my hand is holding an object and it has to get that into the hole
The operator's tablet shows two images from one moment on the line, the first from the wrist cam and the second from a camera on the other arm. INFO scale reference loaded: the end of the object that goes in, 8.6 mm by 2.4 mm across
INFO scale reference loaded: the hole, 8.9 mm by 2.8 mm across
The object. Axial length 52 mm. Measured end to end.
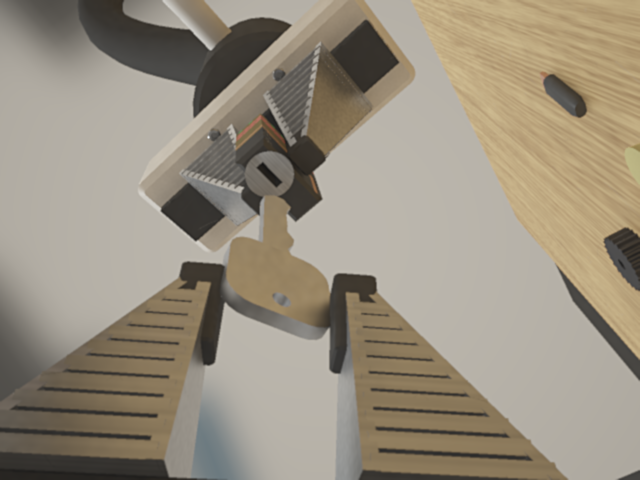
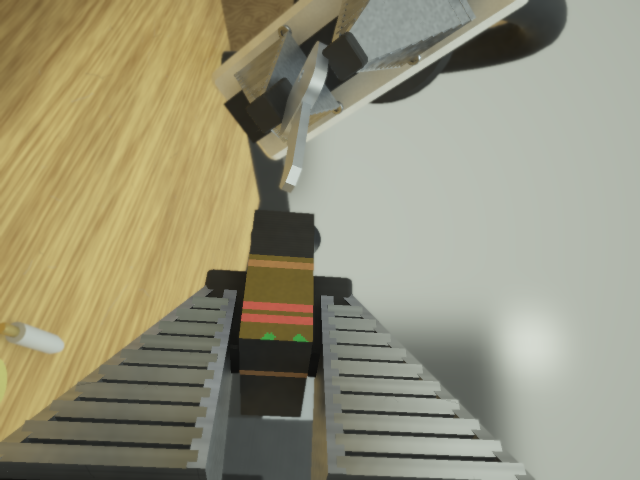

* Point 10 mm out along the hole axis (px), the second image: [287, 205]
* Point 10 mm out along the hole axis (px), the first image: [271, 187]
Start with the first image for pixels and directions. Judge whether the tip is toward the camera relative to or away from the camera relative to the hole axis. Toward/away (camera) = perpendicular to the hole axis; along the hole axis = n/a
Away
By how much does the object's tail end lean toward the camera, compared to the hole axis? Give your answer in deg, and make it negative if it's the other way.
-2
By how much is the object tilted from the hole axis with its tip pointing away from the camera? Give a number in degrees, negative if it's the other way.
-2
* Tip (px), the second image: [288, 187]
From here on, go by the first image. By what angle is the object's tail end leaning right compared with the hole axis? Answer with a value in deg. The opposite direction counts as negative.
-3
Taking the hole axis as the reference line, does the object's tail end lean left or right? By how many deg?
Left, 3°
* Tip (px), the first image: [276, 201]
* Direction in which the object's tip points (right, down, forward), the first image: [-0.07, -0.49, 0.87]
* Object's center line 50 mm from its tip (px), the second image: [307, 74]
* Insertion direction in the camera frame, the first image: [-0.13, -0.45, 0.88]
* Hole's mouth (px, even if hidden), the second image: [285, 239]
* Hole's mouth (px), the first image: [269, 174]
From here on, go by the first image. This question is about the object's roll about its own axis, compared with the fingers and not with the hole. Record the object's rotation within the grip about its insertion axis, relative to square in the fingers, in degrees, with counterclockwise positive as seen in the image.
-23°
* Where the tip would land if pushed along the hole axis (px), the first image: [273, 178]
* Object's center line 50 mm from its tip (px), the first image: [277, 313]
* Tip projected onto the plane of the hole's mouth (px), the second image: [284, 244]
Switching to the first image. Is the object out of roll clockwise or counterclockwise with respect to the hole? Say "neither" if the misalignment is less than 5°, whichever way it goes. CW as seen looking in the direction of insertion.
Counterclockwise
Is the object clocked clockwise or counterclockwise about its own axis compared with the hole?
Counterclockwise
